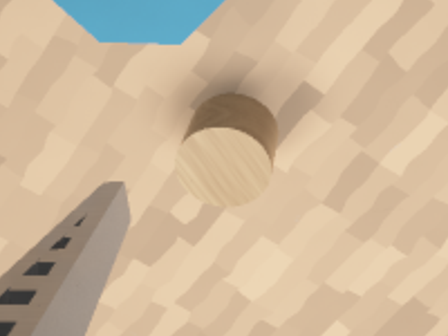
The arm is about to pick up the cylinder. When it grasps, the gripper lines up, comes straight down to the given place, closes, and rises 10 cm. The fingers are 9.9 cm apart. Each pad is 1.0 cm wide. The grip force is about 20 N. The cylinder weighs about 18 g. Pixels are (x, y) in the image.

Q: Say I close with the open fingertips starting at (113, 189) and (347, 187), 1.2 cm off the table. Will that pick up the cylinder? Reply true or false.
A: false
